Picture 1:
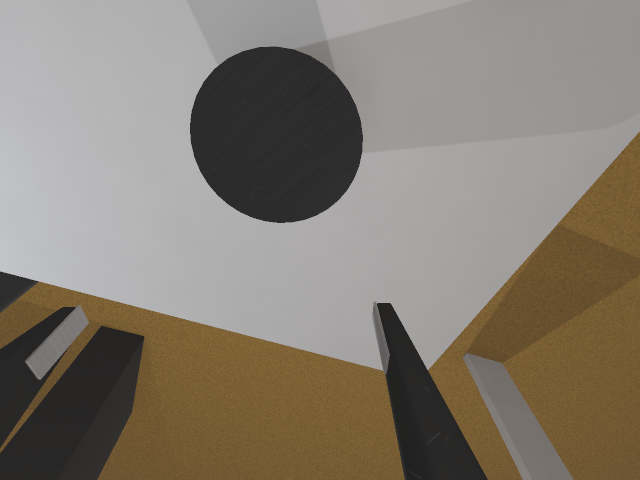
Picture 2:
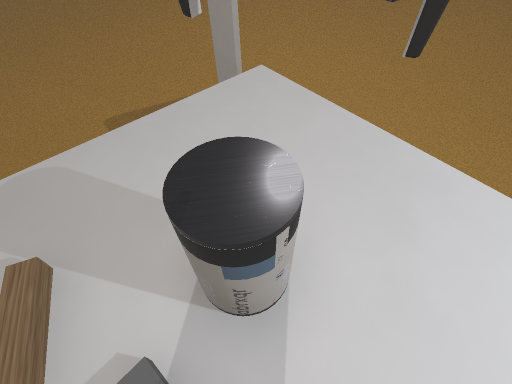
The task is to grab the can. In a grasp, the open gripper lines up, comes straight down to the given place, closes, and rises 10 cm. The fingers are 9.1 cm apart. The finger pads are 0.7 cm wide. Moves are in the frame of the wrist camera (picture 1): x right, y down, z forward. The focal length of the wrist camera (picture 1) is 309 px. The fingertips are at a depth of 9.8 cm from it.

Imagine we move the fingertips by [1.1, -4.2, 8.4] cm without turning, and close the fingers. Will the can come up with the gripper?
No.
